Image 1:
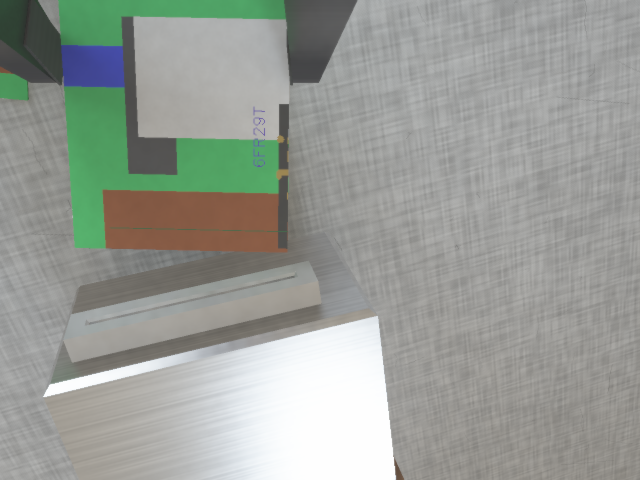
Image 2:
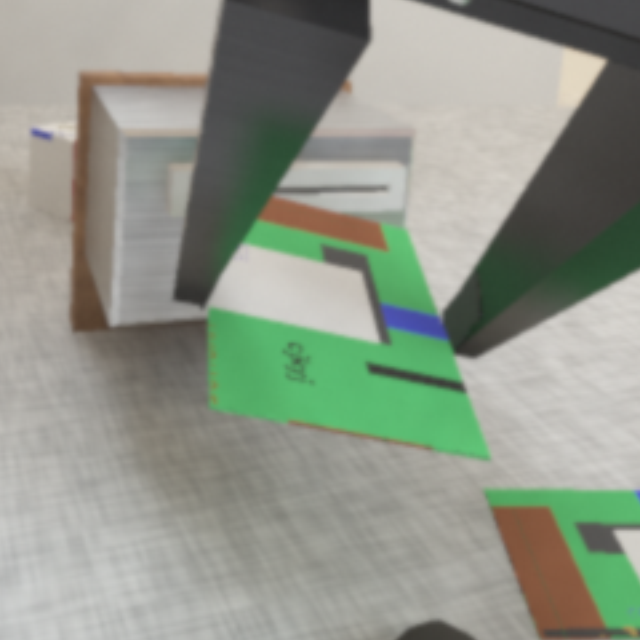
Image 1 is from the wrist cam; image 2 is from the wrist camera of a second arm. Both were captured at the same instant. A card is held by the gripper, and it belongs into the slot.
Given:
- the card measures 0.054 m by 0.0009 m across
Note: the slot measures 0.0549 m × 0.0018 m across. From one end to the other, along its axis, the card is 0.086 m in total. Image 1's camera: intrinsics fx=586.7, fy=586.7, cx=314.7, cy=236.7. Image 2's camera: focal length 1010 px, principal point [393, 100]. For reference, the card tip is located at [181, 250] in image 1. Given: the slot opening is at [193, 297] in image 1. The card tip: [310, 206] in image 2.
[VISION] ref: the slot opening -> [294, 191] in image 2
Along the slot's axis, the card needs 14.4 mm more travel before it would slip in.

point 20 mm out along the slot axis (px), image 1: [175, 230]
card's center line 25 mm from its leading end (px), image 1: [178, 150]
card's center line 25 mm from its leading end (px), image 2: [320, 257]
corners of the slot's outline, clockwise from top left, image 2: [195, 190], [386, 186], [385, 192], [194, 197]
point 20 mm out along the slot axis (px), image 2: [317, 213]
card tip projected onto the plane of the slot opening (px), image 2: [293, 191]
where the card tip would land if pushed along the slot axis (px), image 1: [194, 297]
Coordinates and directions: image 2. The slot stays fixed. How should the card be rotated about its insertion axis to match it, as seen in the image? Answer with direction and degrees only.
counterclockwise 12.3 degrees
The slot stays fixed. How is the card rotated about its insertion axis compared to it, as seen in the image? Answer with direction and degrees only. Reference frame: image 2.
clockwise 12.3 degrees
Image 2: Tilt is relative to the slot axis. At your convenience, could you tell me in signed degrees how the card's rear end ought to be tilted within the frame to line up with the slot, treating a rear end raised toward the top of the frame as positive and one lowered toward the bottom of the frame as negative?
+10.4°
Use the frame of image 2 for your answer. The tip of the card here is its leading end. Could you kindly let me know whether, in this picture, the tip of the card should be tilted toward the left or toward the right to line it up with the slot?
The tip should be tilted toward the left.
